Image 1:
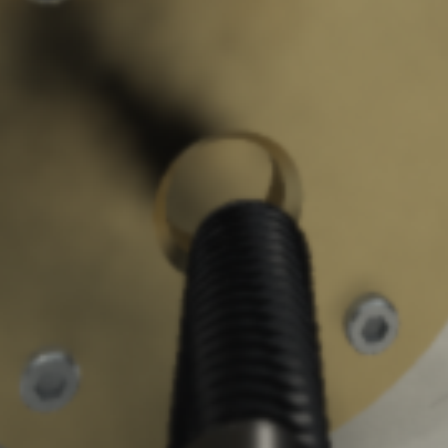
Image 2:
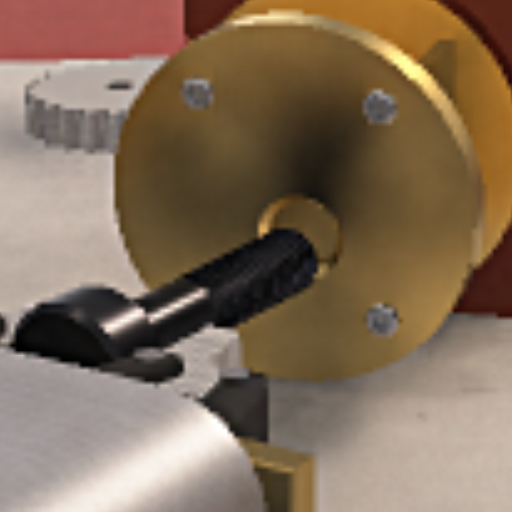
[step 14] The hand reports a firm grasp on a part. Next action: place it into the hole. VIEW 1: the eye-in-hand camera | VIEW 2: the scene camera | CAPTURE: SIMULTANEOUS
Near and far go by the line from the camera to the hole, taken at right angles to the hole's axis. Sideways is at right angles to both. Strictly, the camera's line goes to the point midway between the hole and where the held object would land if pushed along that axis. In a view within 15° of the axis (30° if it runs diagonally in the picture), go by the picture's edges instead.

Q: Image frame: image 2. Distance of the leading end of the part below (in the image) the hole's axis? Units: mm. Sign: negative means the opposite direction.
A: 1.6
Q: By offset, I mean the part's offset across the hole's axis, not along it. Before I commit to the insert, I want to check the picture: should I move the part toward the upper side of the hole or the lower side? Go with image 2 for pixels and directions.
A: Move it toward the upper side in the picture.
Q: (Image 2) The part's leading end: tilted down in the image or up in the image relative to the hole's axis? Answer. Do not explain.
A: Down
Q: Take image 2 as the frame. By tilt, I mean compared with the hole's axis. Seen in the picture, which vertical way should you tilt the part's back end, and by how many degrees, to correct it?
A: Down, 2°
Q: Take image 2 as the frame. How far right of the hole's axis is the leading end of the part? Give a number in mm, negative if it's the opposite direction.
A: 0.3
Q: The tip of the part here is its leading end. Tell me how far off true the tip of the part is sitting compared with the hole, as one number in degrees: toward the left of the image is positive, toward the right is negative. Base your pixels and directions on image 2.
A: -15°
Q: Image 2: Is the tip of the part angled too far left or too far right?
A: Too far right
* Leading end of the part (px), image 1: (248, 257)
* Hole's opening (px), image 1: (229, 207)
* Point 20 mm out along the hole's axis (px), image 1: (288, 327)
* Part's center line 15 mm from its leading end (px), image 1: (248, 355)
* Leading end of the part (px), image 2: (291, 258)
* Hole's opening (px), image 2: (300, 238)
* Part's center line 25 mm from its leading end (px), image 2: (208, 301)
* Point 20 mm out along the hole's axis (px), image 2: (264, 277)
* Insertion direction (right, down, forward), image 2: [0.21, -0.34, 0.92]
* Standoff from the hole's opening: 6.4 mm
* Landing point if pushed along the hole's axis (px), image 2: (302, 246)
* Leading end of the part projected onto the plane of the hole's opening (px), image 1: (232, 222)
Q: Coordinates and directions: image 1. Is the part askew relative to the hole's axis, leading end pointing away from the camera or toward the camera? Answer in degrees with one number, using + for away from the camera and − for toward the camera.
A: 8
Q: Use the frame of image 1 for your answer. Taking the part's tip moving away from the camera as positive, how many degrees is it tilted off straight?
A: 8°
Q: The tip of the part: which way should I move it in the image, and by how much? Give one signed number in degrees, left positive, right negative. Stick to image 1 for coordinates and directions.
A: 13°
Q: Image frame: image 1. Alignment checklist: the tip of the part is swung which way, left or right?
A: right
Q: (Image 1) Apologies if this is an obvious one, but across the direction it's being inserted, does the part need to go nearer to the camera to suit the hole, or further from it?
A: nearer
